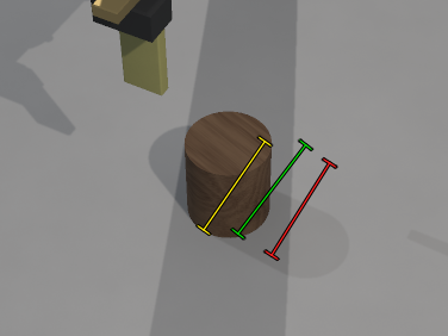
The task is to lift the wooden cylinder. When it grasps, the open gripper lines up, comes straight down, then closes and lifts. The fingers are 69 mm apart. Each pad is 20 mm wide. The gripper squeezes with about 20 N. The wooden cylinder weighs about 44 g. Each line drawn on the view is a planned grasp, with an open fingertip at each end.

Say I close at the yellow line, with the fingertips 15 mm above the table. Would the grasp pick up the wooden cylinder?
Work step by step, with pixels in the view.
Open fingertips: (203, 229) and (264, 141)
Way in: clear.
The fingers overlap it by 34 mm from their tips.
Width at the pads: 43 mm
Once gripped, the pads press on it head-on.
Weight: about 44 g
Center of mass: (228, 175), 2 mm horizontally from the middle of where it's gripped
The pads can hold that.
Answer: Yes.
